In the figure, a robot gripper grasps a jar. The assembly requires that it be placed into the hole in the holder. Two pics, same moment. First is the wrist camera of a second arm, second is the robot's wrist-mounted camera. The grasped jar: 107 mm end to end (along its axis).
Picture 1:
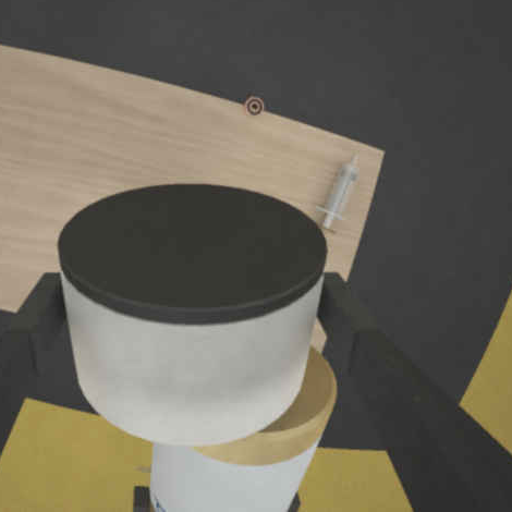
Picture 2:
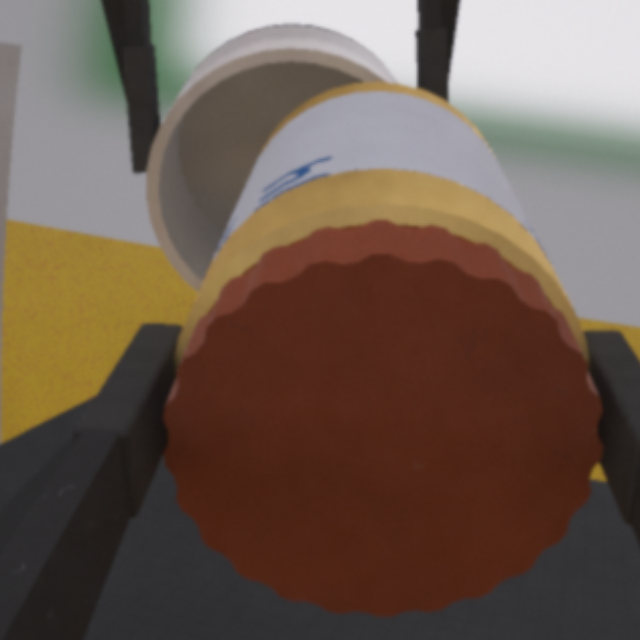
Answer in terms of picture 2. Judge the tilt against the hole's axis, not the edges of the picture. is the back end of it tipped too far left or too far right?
left
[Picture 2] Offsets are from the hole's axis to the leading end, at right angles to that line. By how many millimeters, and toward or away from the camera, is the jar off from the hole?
3.4 mm away from the camera.
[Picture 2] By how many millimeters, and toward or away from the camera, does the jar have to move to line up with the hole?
3.4 mm toward the camera.
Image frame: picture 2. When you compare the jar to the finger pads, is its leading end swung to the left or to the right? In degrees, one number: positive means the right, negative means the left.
-0.6
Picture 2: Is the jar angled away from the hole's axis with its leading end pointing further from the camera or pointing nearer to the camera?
Further
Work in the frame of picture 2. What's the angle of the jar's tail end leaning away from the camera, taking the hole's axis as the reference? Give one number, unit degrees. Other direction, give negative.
-1.9
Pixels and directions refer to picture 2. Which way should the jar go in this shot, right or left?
It should go left.
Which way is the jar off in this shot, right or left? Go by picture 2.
It's off to the right.
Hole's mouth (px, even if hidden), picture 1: (190, 356)
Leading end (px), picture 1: (250, 368)
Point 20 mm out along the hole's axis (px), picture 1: (189, 397)
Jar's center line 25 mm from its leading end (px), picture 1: (239, 417)
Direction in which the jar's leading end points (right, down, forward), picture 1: [0.09, -0.91, -0.39]
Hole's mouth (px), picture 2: (291, 193)
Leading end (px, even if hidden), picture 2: (376, 205)
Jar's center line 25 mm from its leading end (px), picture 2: (377, 241)
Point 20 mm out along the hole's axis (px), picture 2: (291, 221)
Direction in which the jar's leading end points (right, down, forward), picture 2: [0.00, -0.34, 0.94]
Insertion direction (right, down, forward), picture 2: [-0.08, -0.36, 0.93]
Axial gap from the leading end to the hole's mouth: 7.7 mm
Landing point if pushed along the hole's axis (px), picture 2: (373, 195)
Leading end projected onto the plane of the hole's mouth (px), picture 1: (252, 352)
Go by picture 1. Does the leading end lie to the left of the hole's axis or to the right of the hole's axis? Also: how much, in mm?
Right, 20.4 mm
